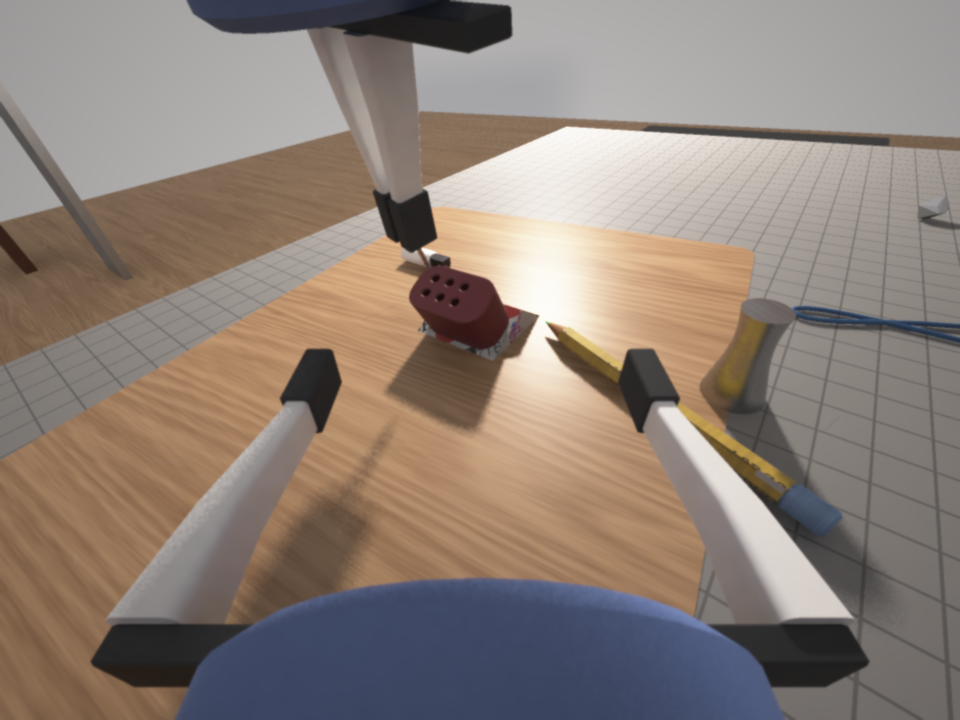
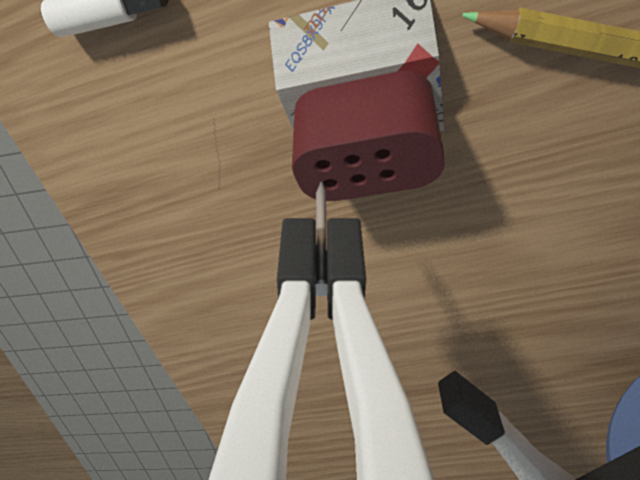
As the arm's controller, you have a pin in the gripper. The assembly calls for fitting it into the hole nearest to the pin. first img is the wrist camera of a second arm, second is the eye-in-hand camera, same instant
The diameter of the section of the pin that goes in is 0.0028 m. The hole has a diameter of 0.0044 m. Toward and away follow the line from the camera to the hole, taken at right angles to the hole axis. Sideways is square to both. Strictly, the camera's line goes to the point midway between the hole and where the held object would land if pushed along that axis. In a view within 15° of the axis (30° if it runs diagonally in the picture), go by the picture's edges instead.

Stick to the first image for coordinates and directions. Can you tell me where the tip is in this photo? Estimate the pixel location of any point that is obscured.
(429, 268)
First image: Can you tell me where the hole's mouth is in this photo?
(435, 278)
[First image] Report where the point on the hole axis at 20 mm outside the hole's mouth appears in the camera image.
(417, 251)
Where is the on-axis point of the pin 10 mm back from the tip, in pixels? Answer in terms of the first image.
(421, 254)
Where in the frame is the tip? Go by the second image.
(321, 182)
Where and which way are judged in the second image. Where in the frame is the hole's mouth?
(322, 166)
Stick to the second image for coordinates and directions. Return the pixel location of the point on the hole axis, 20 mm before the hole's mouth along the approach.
(323, 220)
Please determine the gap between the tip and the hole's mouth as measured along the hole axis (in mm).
6.7
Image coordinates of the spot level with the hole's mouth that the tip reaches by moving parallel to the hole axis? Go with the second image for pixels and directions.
(321, 165)
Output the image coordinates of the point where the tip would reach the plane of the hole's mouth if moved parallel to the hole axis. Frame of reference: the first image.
(435, 277)
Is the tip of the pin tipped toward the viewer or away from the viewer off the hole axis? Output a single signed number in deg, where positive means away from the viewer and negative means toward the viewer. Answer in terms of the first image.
-0.9
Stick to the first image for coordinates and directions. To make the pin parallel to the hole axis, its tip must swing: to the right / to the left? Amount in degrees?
3.7° right
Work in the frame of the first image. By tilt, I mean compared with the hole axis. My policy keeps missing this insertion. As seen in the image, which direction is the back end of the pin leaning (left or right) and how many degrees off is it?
Right, 3.7 degrees
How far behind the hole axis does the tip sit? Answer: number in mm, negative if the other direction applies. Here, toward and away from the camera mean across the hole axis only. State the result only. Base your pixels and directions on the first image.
0.6
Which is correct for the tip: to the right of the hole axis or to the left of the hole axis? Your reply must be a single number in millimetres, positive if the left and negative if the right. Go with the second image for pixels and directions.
0.5
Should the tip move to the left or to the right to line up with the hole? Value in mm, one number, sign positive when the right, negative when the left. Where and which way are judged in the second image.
0.5
